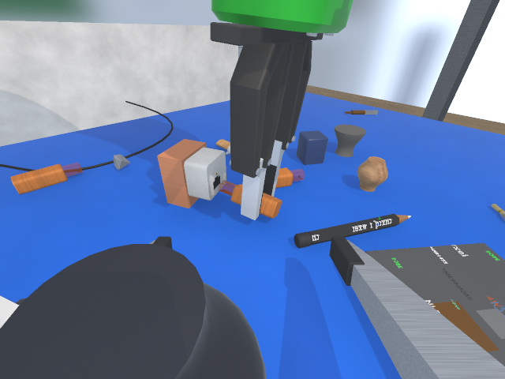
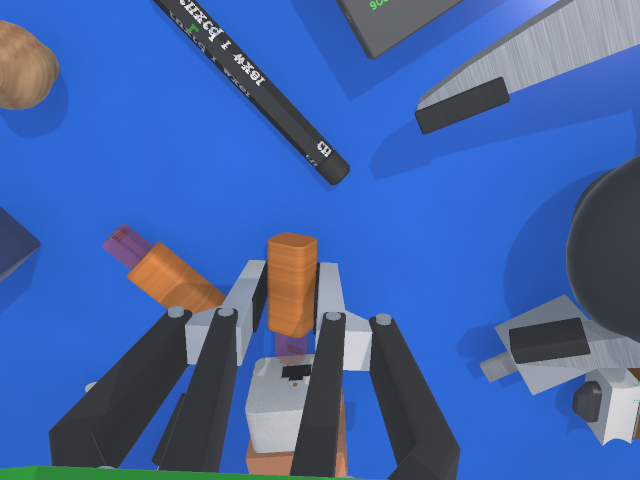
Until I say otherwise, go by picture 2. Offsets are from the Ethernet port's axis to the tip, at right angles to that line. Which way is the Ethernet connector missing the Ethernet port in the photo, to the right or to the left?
It's missing it to the left.

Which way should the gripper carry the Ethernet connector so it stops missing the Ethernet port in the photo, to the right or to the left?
It should carry it to the right.

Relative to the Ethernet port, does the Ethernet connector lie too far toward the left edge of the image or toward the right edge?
It lies too far toward the left edge.

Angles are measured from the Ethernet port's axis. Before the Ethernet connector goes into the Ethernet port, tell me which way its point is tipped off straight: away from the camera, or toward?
Toward

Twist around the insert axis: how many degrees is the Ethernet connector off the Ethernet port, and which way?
26°, clockwise

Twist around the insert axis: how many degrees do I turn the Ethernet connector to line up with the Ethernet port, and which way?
26°, counterclockwise

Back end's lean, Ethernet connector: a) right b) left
a

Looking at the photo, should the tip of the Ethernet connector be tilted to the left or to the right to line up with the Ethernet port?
To the right.

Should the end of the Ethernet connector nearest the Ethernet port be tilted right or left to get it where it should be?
right

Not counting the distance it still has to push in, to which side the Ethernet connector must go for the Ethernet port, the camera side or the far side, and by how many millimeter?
To the camera side, 4.6 mm.
